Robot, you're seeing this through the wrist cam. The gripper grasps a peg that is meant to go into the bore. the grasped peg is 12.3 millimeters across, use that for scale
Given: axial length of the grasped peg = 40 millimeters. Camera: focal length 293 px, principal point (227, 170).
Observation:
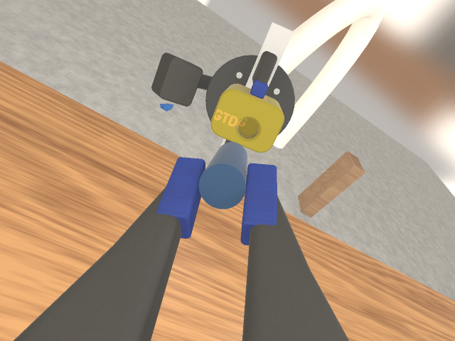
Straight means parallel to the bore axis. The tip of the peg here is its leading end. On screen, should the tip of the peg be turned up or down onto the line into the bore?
up
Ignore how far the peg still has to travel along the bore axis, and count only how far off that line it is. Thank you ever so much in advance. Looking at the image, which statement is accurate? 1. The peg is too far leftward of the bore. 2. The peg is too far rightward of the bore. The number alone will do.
1
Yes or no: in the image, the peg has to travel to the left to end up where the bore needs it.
No
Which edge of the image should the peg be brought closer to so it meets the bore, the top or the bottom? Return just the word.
bottom
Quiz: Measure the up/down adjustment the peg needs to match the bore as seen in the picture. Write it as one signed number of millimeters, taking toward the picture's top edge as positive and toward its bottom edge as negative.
-4 mm
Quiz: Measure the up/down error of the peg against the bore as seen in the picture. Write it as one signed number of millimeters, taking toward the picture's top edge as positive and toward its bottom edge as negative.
+4 mm
